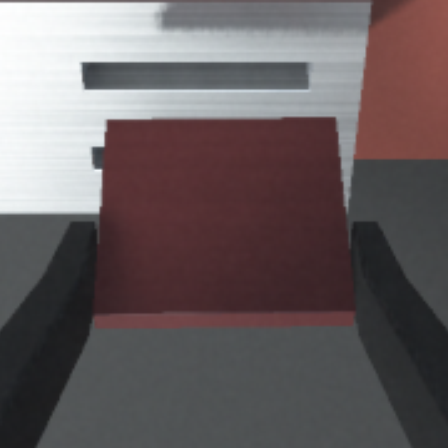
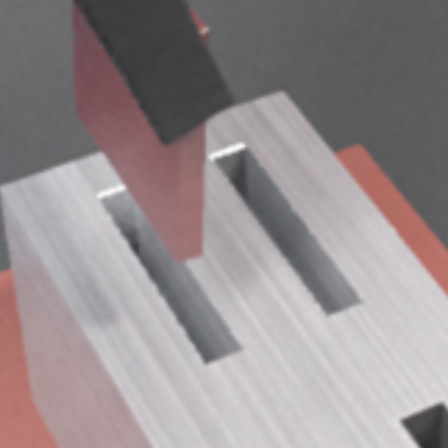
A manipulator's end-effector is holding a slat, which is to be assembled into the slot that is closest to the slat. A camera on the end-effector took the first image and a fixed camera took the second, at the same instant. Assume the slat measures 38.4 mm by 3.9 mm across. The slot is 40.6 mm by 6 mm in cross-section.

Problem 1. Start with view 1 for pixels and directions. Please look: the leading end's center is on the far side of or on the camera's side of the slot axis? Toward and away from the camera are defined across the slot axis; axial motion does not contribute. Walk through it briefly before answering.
View 1: leading end at x=221, y=125, slot at x=196, y=76
View 2: leading end at x=135, y=181, slot at x=167, y=269
Let g be the gap along the axis, d the offset away from view 1's camera, and s the offset to the right in view 1
s ≈ 4.4 mm
In view 1 it looks 7.9 mm out along the axis: 0.63 g + 0.78 d - 0.01 s = 7.9
In view 2 it looks -3.5 mm across the axis (right is positive): 0.94 d - 0.33 s = -3.5
Solving: g = 15.3 mm, d = -2.2 mm
=> camera's side
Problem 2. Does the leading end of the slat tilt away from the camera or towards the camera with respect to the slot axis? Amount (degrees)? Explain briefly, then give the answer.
If it were straight, the slat would be seen about 41° from end-on
It's seen about 46° from end-on
Its tail end leans 46 - 41 = 5° away from the camera, so its leading end points towards the camera
=> towards, 5°
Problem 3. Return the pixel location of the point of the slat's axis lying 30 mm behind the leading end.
x=223, y=268
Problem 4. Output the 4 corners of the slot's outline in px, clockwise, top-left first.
x=81, y=63, x=311, y=63, x=309, y=90, x=84, y=90
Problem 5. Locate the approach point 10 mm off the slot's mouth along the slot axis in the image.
x=195, y=113
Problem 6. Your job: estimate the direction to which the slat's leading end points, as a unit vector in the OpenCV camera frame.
[-0.01, -0.80, 0.59]
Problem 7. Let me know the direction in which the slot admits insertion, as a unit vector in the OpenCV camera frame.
[0.00, -0.75, 0.66]
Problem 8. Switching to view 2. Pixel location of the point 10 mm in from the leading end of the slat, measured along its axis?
x=136, y=128
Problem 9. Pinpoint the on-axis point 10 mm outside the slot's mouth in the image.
x=163, y=221
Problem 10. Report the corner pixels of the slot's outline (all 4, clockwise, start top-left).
x=97, y=196, x=132, y=184, x=243, y=348, x=205, y=363
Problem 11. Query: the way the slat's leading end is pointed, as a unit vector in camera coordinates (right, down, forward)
[-0.10, 0.80, 0.59]
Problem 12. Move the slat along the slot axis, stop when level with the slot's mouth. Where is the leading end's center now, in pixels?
x=143, y=256
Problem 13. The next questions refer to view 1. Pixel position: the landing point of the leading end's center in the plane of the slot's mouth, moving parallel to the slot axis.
x=221, y=67
